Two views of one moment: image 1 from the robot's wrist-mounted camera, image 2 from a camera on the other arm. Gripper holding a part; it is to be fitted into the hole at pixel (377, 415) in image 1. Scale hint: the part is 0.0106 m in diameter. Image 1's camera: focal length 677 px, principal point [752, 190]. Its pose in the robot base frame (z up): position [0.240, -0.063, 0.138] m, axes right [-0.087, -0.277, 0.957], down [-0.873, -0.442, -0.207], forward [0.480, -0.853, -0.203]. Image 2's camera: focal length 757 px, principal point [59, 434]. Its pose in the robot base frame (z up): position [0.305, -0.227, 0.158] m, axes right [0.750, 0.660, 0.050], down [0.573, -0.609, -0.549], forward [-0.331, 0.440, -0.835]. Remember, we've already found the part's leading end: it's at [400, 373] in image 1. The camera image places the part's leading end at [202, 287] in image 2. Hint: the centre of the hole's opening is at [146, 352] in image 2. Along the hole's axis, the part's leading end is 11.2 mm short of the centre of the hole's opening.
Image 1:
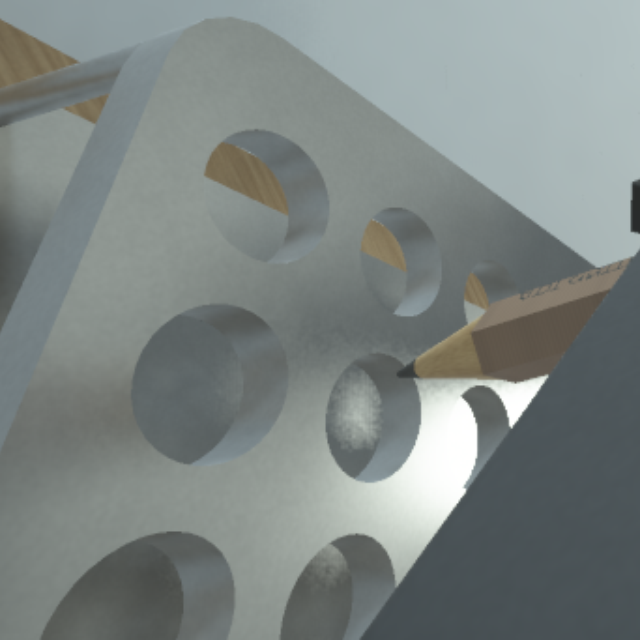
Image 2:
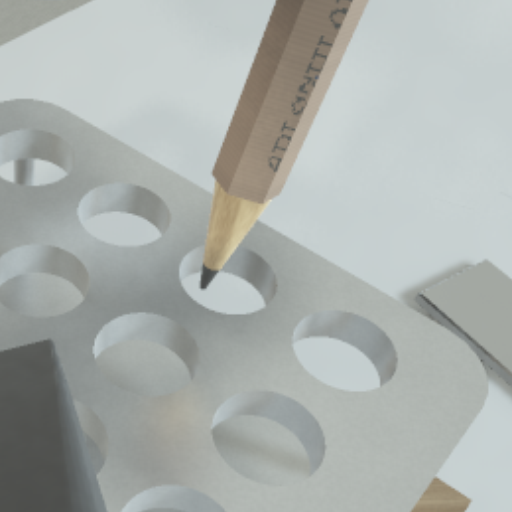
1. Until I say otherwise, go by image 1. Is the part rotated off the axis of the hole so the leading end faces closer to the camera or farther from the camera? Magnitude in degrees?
Farther, 11°
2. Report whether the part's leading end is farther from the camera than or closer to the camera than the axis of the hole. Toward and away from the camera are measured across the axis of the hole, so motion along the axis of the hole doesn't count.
Closer
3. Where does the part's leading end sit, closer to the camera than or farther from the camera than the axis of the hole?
Closer
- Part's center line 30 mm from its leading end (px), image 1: [569, 323]
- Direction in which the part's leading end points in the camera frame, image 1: [-0.88, 0.30, 0.37]
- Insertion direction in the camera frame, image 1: [-0.96, 0.21, 0.20]
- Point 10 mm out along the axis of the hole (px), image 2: [155, 313]
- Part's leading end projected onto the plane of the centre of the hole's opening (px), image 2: [189, 332]
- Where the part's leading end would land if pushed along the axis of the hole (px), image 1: [332, 386]
